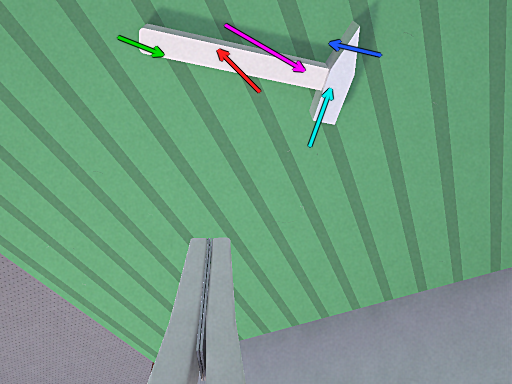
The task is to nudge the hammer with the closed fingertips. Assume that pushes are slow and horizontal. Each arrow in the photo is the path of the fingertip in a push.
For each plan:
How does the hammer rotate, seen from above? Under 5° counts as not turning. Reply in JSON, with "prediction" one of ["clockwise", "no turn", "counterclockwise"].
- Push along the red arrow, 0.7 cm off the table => {"prediction": "clockwise"}
